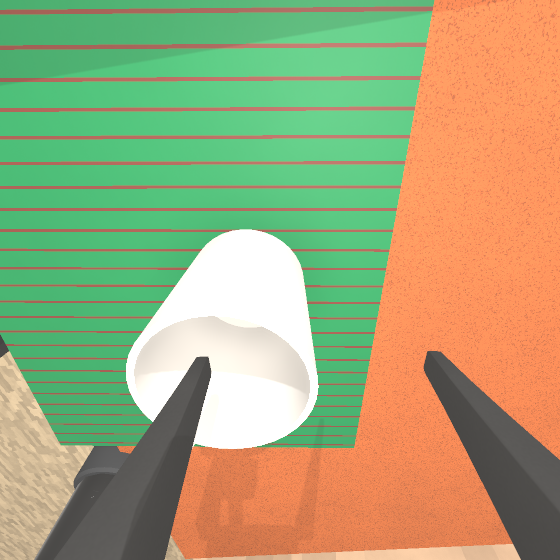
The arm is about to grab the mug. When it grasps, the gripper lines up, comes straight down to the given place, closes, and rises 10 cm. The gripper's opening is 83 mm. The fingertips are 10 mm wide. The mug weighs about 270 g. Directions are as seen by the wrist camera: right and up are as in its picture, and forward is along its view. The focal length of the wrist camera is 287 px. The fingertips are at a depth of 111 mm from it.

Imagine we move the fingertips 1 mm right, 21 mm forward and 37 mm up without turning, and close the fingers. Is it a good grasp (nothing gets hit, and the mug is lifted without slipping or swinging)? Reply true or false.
false

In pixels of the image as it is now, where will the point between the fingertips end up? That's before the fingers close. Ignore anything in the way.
[312, 268]

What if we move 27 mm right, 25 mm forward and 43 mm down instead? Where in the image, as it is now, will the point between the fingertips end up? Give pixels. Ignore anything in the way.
[366, 437]

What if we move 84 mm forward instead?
[300, 326]
